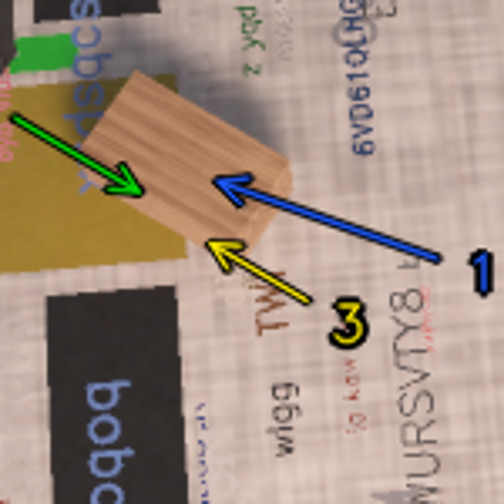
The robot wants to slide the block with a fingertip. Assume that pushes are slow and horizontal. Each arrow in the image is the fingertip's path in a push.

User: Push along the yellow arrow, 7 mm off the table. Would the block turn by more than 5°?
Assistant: Yes.
